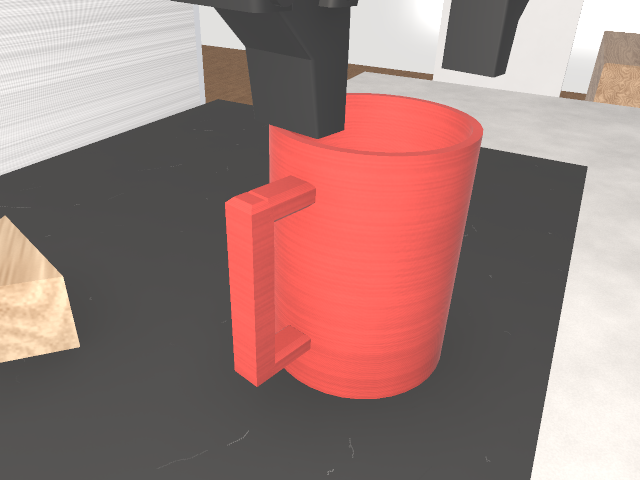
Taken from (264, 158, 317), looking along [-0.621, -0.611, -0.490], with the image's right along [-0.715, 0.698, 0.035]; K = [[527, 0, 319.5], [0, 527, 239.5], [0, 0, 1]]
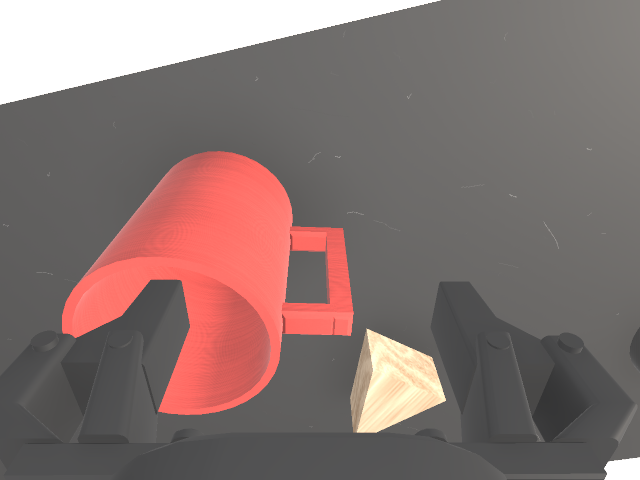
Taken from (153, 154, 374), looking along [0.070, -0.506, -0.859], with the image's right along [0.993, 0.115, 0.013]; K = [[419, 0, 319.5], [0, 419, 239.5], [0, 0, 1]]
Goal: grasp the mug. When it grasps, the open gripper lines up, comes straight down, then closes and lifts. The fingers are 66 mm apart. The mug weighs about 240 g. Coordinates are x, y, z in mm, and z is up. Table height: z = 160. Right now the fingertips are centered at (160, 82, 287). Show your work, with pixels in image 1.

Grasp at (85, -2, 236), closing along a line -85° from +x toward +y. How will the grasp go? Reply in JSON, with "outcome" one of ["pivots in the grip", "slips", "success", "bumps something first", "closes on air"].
Open fingertips: (295, 127) and (406, 161)
Their height above the table: 76 mm
Way in: a finger hits the mug at (420, 100).
Answer: {"outcome": "bumps something first"}
